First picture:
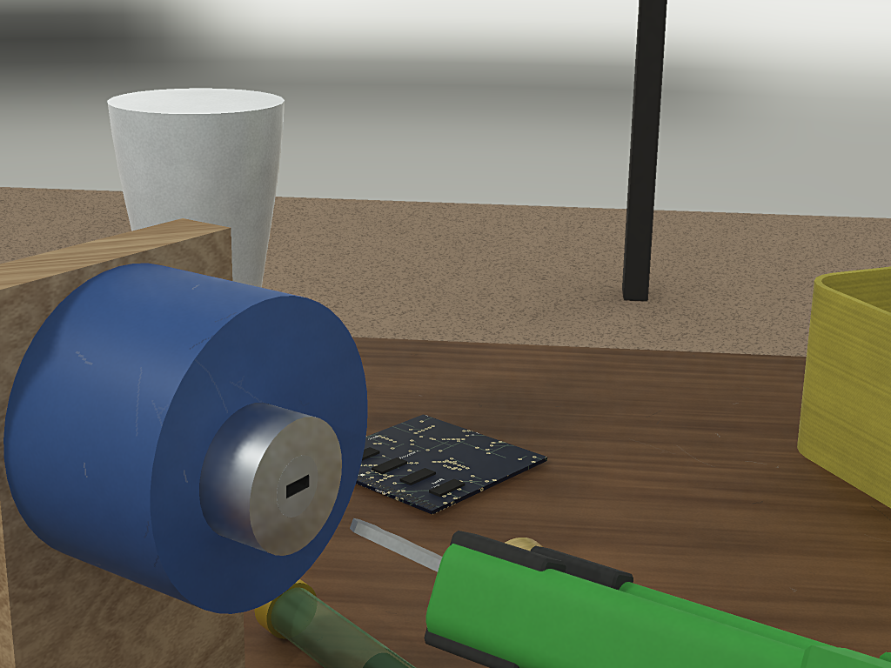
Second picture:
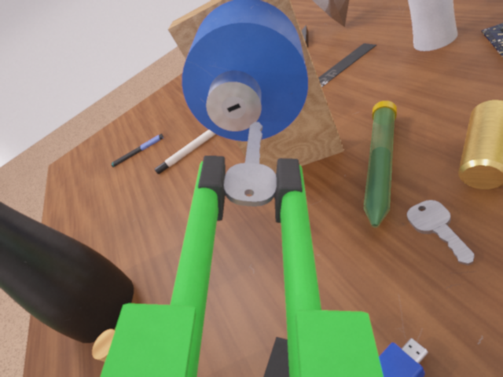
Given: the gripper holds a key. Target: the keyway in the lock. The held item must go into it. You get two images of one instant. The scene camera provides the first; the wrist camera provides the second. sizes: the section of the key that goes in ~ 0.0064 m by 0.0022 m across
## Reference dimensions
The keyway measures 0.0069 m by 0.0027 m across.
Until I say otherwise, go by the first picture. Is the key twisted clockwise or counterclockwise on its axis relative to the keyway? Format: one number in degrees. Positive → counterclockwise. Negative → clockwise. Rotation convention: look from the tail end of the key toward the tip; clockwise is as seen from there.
-27

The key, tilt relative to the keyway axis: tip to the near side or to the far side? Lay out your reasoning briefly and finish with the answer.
Tip at [354, 523]
20 mm back along its center line: [431, 559]
If it were straight, that would be at [437, 551]
The difference has a component of 2.4 px to the near side
At about 2.63 px/mm, that's 2.4 / 2.63 = 0.9 mm
Its tail end leans asin(0.9 / 20) = 3° that way, so its tip points to the far side
=> far side

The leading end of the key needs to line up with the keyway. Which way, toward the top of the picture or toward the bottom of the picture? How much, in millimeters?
3.6 mm up

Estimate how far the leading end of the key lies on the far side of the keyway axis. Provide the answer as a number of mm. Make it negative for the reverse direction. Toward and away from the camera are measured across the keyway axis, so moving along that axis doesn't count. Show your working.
The first picture: tip at [354, 523], keyway at [297, 486]
The second picture: tip at [256, 123], keyway at [233, 107]
Let g be the gap along the axis, d the offset away from the first picture's camera, and s the offset downward in the first picture
s ≈ 3.6 mm
In the first picture it looks 13.0 mm out along the axis: 0.81 g + 0.59 d = 13.0
In the second picture it looks 12.3 mm across the axis (right is positive): 1.0 d + 0.04 s = 12.3
Solving: g = 7.2 mm, d = 12.2 mm
=> +12.2

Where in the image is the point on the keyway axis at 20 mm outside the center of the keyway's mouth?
[379, 512]

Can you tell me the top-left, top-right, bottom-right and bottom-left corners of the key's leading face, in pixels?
[353, 518], [359, 519], [355, 529], [349, 528]

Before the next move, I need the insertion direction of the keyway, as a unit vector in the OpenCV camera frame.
[-0.83, -0.19, 0.53]

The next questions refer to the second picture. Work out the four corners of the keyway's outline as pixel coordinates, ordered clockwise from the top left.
[226, 108], [238, 103], [241, 107], [229, 112]

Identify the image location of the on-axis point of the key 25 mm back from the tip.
[253, 158]

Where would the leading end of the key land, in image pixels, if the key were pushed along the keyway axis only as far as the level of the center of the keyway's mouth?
[257, 116]

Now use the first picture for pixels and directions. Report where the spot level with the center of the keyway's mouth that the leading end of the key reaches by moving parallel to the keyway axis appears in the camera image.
[325, 514]
